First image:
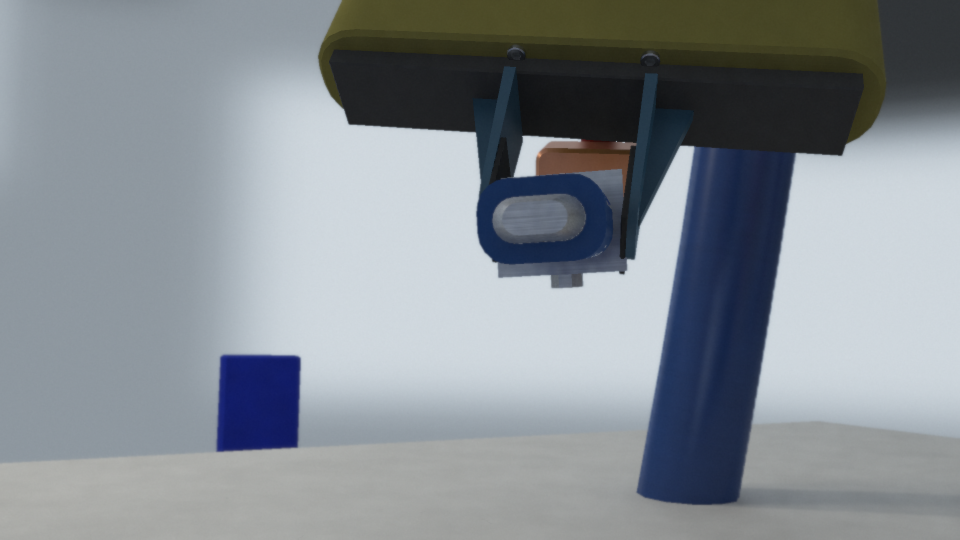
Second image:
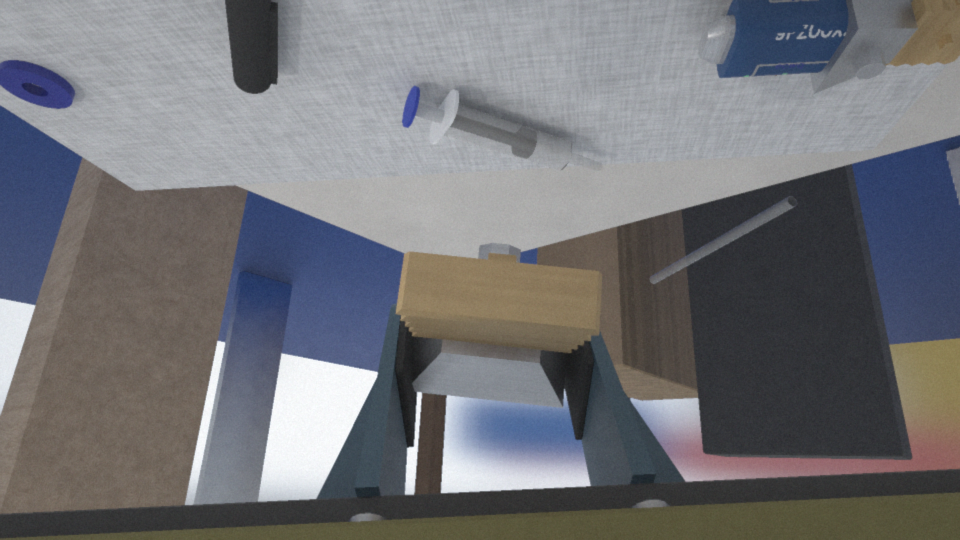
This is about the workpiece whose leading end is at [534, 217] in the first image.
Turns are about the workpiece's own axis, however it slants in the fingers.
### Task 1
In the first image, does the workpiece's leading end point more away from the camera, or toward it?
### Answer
toward
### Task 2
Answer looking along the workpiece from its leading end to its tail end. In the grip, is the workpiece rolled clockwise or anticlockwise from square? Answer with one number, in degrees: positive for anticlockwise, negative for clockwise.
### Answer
8
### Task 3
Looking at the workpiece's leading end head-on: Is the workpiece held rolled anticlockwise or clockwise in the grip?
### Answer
anticlockwise
